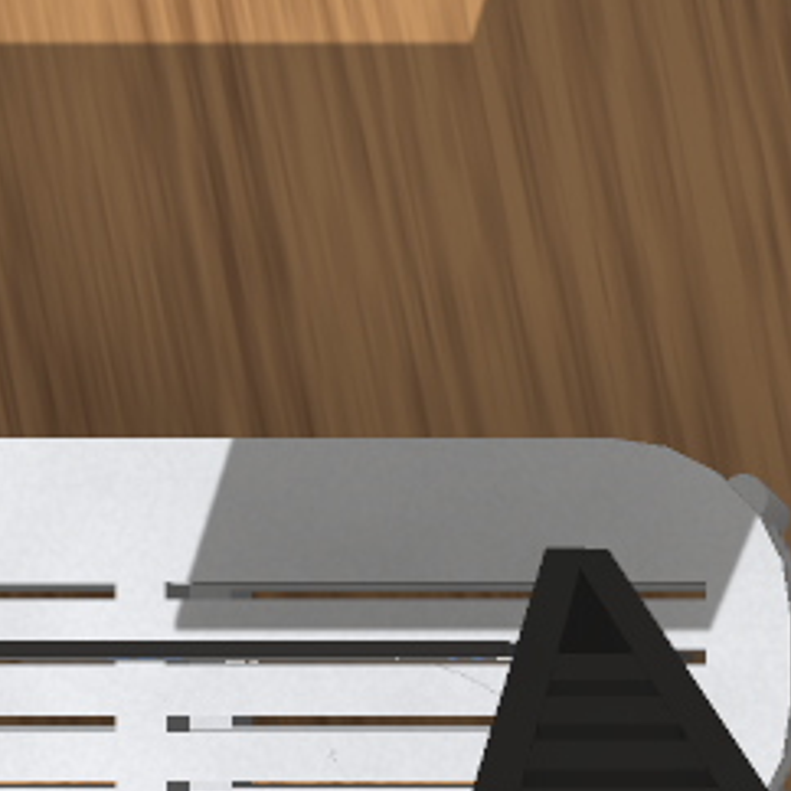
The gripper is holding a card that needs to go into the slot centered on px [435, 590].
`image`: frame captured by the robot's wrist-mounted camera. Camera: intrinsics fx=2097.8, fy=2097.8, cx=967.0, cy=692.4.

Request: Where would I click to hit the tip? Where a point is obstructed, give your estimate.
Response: (425, 658)
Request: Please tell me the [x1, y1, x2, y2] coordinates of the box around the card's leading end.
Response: [169, 653, 680, 662]
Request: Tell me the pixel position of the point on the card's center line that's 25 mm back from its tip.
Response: (352, 656)
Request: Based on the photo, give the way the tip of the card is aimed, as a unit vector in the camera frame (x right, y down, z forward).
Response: [0.00, -0.01, 1.00]
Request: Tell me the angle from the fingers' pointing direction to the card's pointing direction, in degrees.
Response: 37°
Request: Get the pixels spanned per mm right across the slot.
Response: 9.9
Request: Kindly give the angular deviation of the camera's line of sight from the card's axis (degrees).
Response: 14°
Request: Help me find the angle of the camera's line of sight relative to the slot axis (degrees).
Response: 14°
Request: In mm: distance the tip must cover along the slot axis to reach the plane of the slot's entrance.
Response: Can't tell exactly from nearly end-on: roughly 0 to 13 mm. A look from the side would settle it.
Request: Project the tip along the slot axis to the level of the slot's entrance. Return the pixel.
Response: (430, 658)
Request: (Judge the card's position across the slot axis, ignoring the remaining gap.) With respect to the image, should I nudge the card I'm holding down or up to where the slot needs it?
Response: up
